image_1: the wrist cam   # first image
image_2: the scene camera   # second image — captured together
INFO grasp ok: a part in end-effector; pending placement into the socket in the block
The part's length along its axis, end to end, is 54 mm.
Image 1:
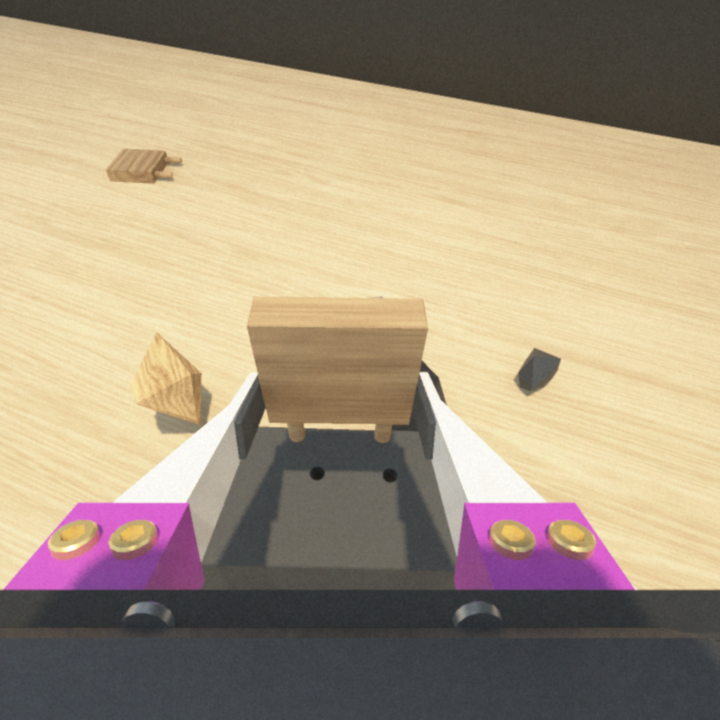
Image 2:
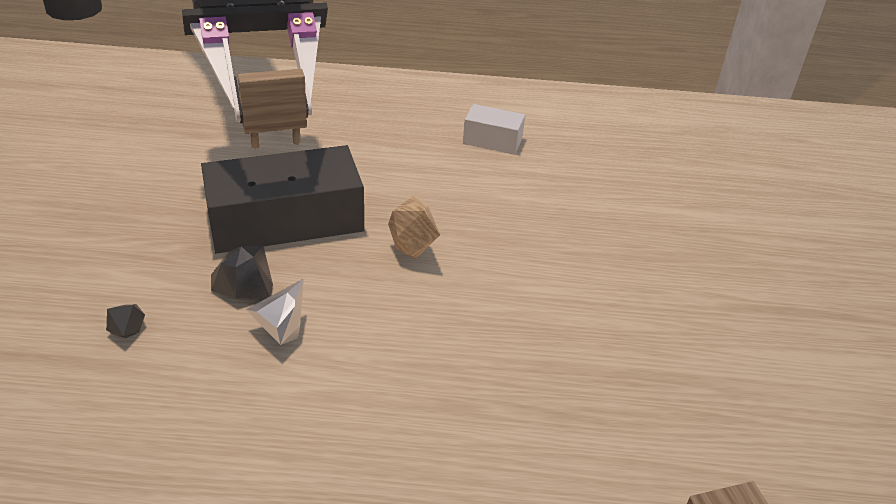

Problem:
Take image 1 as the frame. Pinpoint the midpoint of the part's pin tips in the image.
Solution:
[339, 436]
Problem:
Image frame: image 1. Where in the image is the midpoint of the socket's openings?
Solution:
[353, 474]
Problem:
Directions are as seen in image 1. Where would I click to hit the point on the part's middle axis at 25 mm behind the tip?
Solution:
[339, 388]
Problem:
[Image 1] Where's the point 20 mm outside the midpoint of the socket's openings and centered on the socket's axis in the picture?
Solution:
[355, 448]
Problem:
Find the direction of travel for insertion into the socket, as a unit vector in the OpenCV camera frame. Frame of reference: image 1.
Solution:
[-0.04, 0.63, 0.78]
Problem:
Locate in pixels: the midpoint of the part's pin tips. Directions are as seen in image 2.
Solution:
[276, 145]
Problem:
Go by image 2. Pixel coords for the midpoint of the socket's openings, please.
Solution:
[271, 181]
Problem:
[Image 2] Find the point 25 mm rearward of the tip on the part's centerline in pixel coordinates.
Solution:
[274, 113]
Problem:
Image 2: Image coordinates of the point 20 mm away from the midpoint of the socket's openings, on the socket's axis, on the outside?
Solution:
[269, 157]
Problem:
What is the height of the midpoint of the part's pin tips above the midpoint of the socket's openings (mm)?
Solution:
29.0
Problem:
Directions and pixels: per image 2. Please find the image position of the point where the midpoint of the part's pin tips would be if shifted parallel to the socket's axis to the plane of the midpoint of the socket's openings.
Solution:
[279, 179]
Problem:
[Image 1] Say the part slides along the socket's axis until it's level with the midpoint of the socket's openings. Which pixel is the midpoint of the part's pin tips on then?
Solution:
[338, 475]
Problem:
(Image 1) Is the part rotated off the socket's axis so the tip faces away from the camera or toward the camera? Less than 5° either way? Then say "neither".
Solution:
neither
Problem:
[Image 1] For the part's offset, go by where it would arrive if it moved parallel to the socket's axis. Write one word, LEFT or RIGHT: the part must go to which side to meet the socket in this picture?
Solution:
RIGHT
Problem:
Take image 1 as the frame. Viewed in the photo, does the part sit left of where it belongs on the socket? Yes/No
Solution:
Yes
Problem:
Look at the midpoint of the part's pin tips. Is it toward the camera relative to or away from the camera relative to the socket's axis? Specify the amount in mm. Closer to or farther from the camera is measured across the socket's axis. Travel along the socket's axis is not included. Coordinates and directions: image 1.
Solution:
0.8 mm toward
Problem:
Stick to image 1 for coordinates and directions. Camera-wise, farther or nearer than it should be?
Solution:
Nearer
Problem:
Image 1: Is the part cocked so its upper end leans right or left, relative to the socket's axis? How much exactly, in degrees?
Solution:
1° left
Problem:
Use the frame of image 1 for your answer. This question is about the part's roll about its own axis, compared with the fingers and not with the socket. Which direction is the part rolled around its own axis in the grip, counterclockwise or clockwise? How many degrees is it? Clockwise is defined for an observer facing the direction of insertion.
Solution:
0°
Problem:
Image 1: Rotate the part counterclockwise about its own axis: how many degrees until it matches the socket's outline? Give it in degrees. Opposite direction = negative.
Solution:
-1
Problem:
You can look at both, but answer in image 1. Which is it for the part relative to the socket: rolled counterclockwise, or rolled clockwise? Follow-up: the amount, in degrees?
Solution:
1° counterclockwise
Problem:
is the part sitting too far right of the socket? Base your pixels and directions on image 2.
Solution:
yes
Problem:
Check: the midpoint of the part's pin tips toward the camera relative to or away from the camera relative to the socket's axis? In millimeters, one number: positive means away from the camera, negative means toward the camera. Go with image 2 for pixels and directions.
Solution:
1.1
